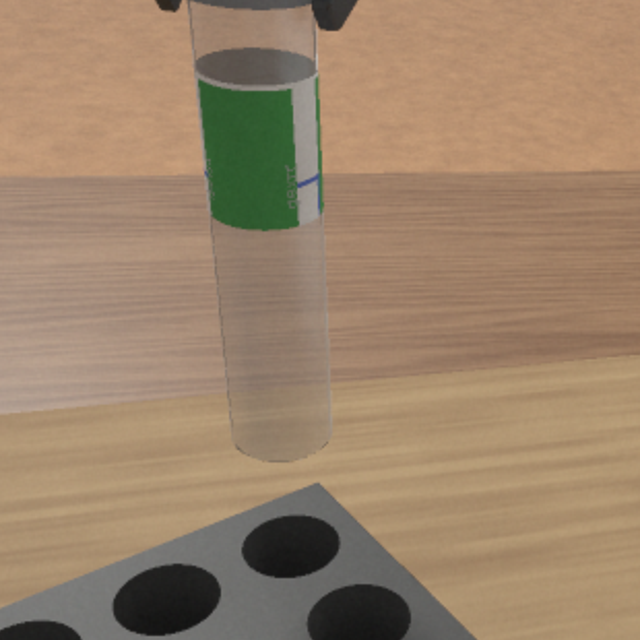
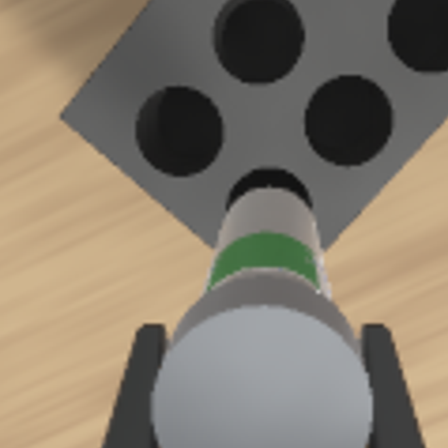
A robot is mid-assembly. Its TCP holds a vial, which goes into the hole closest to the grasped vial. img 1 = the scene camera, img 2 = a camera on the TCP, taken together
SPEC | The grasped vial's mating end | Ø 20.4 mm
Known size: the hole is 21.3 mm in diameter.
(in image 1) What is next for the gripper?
It's lined up and straight, so push it straight in.
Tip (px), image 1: (282, 436)
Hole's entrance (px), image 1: (291, 545)
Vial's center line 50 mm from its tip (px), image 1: (267, 216)
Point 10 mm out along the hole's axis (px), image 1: (288, 510)
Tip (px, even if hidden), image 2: (269, 234)
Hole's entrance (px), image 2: (269, 211)
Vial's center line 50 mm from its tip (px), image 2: (267, 291)
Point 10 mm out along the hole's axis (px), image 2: (269, 218)
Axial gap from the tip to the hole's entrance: 30.2 mm
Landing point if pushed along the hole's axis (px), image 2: (269, 211)
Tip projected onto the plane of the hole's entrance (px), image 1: (291, 545)
